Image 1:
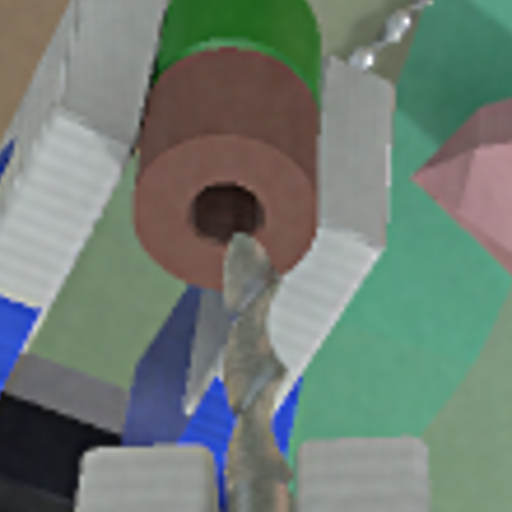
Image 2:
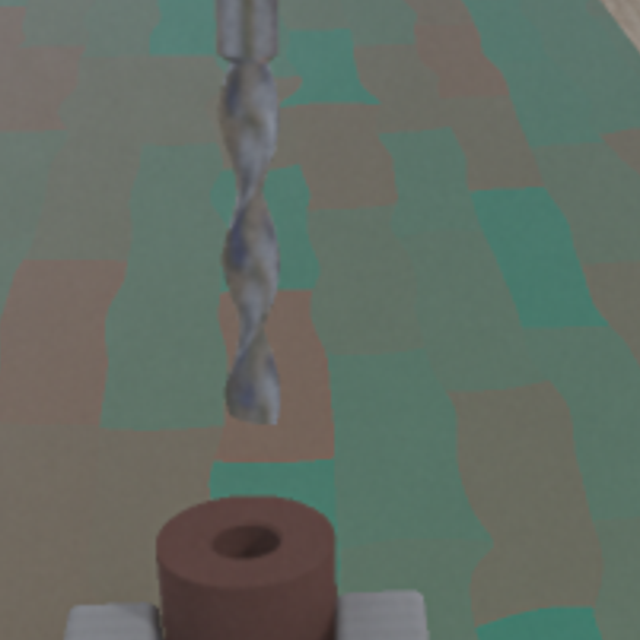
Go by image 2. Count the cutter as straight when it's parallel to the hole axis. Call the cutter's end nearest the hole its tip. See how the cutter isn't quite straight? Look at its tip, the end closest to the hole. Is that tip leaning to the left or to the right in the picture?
Left
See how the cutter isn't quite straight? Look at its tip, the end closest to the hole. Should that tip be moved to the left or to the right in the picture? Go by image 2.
Right
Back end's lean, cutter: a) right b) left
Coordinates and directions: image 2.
a
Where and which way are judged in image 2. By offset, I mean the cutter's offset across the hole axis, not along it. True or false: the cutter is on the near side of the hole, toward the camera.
False
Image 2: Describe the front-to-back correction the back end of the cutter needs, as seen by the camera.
Leaning toward the camera
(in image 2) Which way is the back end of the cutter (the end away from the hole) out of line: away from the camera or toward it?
Away from the camera
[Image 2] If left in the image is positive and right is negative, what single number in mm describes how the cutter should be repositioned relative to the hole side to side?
+1.3 mm
